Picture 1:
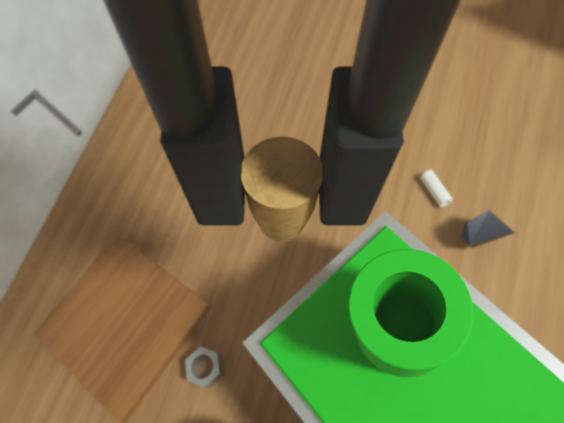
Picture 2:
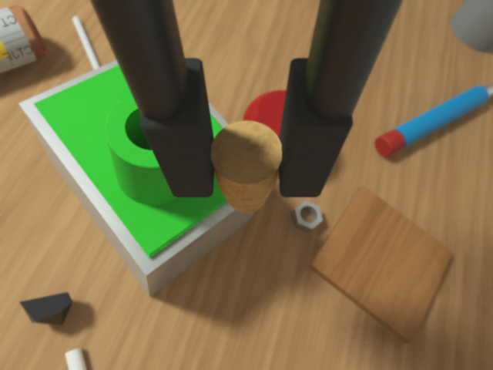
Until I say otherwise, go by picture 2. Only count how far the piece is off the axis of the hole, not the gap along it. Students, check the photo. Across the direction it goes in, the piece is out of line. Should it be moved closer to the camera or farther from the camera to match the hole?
Farther
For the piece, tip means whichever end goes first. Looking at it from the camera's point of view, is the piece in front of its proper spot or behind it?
front
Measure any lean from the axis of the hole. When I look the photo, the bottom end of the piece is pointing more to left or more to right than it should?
right
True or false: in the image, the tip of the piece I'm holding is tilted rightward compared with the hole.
True
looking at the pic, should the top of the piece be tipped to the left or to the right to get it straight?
right
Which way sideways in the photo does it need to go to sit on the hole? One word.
left
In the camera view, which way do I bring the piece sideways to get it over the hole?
To the left
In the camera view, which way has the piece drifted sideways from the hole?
To the right
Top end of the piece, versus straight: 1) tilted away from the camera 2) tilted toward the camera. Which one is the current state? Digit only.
2
